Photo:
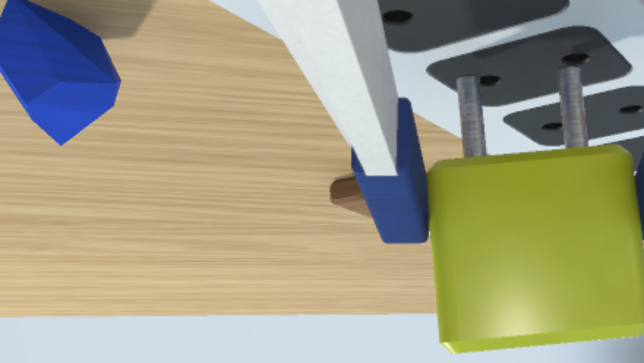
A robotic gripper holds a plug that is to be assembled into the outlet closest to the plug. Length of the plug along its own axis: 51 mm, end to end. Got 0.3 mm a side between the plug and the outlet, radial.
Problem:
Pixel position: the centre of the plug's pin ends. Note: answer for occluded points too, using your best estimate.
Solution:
[518, 72]
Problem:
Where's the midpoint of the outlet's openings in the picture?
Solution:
[531, 70]
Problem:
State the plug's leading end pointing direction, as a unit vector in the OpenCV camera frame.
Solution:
[-0.09, -0.98, 0.17]
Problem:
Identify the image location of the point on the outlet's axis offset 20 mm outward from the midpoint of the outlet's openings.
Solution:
[538, 167]
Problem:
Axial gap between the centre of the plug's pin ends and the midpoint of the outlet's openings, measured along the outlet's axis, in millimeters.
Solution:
3.0 mm
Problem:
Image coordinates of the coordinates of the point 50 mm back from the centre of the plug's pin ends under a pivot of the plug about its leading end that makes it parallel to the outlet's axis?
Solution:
[536, 338]
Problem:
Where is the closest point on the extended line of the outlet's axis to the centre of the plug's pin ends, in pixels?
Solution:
[532, 84]
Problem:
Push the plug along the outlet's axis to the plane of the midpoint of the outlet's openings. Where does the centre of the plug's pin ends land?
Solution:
[517, 57]
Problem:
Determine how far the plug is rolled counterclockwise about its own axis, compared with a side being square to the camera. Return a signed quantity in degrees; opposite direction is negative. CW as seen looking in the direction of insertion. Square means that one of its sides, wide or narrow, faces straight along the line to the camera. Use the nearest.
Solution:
-3
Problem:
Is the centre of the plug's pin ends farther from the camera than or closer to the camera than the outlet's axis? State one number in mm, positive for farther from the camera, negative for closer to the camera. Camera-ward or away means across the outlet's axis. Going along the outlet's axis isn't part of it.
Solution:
-6.8
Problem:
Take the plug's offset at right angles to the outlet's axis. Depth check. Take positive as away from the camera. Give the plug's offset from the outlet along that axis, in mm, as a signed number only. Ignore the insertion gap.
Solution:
-6.8
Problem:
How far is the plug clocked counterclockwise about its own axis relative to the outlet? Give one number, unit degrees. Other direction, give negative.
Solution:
-26
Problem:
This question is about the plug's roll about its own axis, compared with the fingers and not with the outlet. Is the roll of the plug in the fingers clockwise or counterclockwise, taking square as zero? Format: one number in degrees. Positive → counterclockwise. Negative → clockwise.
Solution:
0
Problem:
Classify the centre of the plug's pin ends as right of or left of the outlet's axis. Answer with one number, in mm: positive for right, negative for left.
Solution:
-2.5
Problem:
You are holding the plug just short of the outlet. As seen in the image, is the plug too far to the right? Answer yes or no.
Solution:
No
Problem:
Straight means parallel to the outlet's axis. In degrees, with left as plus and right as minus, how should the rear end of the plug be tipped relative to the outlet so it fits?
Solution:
+2°
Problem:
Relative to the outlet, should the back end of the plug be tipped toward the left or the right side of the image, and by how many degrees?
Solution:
Toward the left side, 2 degrees
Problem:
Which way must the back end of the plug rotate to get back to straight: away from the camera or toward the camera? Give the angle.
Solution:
Toward the camera, 6°
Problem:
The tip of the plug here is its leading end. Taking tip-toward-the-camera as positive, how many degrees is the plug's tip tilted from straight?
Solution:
6 degrees
